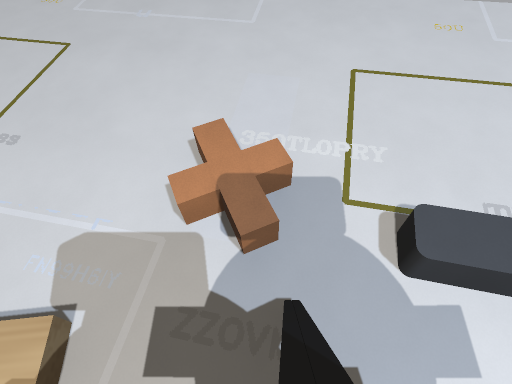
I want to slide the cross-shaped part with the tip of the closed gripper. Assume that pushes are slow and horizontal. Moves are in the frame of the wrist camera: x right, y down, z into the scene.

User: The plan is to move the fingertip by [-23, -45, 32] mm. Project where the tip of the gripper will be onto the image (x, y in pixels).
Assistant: [241, 196]

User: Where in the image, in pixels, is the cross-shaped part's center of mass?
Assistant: [232, 180]

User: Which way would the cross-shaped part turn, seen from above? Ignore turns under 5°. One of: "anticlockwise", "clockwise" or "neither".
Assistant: neither

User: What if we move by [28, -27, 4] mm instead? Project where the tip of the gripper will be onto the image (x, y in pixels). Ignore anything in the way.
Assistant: [355, 238]
